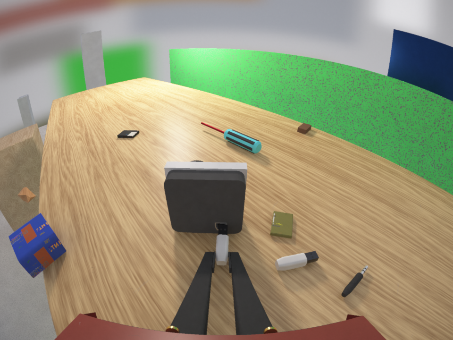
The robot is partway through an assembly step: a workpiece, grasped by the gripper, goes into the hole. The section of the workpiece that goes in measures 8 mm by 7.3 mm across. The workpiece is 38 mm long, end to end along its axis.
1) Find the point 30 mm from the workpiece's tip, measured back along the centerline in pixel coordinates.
(221, 255)

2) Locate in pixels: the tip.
(223, 226)

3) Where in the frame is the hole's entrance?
(220, 226)

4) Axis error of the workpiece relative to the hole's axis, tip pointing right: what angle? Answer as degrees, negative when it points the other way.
1

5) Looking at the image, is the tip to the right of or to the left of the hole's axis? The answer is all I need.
right

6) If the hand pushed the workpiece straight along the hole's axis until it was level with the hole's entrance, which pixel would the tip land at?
(223, 226)

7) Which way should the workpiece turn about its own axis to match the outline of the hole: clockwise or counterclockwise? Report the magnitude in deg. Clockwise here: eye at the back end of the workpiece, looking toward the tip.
Unclear from this view: probably between 32° clockwise and 8° counterclockwise. I'd look again from closer, or from another side.

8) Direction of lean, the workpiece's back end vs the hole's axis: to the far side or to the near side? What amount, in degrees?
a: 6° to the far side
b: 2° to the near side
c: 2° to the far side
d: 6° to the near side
a

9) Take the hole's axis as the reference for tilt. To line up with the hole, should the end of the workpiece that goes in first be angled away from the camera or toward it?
away

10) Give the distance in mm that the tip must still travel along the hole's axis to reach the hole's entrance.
0.5 mm
